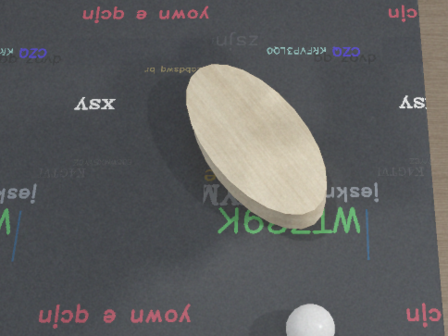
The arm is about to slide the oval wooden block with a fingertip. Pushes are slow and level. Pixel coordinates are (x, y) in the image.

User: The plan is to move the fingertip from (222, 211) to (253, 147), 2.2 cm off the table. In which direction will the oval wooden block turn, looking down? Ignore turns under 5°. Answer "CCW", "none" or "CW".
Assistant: none

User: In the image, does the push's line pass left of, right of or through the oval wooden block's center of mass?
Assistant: Through it

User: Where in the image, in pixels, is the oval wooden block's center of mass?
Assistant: (256, 145)

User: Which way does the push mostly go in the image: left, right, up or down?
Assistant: up
